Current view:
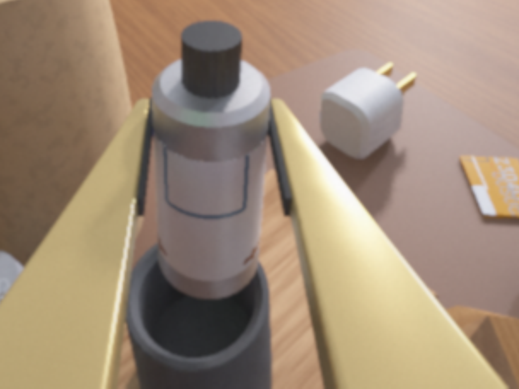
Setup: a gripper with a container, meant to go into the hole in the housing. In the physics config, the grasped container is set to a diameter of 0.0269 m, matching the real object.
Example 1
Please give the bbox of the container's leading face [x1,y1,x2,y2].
[165, 221, 250, 296]

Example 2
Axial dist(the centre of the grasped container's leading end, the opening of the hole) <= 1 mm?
no

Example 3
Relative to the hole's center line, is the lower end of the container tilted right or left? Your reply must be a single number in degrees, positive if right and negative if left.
-5

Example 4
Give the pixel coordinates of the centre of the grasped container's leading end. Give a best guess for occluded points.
[208, 255]

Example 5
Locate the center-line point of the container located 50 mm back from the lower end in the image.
[210, 104]

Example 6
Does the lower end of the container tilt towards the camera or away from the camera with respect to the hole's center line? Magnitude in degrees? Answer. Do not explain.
towards, 1 degree

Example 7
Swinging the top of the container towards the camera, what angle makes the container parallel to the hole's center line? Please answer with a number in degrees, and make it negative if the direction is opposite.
1

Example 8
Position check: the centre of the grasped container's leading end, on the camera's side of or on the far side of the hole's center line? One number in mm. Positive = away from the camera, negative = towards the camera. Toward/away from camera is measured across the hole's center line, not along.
-1

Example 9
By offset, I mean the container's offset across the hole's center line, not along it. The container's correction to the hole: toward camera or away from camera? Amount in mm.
Away from camera, 1 mm.

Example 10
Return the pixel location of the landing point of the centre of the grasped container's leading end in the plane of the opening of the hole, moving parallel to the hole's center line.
[212, 291]

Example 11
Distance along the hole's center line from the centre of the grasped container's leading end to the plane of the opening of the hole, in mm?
15 mm

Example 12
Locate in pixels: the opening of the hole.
[196, 290]

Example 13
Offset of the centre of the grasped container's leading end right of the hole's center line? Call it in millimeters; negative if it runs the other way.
4

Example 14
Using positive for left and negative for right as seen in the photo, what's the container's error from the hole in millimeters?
-4 mm

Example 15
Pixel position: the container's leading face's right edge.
[250, 252]
